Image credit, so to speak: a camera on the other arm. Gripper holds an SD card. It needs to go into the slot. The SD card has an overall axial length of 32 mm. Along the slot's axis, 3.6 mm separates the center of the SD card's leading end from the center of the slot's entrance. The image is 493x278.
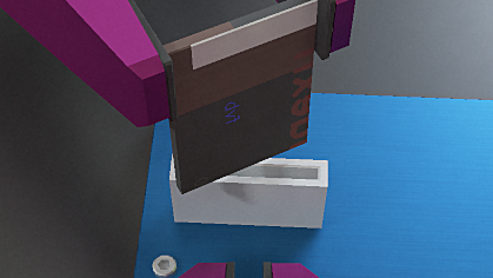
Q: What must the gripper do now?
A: Swing the SD card's back end 3.3 degrees to the near side, pivoting on its bottom. Roll it 30.7 degrees clockwise, as seen from its back end. Shift the SD card 0.11 cm right and 0.14 cm to the far side. Then push it straight in.

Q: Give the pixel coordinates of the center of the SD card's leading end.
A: (242, 164)

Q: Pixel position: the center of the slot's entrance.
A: (249, 170)

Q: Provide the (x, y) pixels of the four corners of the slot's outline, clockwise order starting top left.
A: (180, 161), (318, 167), (318, 178), (179, 172)

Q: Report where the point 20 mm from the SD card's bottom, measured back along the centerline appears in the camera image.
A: (241, 81)

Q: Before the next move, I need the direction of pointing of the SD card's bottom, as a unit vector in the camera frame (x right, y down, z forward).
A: [0.00, 0.58, 0.81]

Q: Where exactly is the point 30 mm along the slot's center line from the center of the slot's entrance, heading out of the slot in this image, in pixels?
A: (250, 51)

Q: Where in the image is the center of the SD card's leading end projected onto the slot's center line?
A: (249, 158)

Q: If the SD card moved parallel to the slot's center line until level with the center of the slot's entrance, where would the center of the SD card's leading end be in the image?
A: (242, 176)
